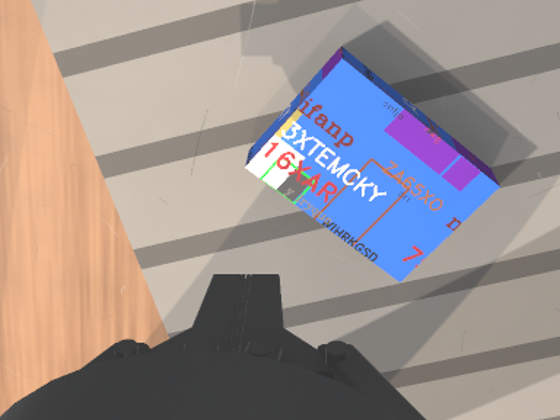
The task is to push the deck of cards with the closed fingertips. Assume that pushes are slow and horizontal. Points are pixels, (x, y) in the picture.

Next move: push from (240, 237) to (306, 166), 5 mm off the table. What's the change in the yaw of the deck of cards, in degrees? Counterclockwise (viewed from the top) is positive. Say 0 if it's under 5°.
-20
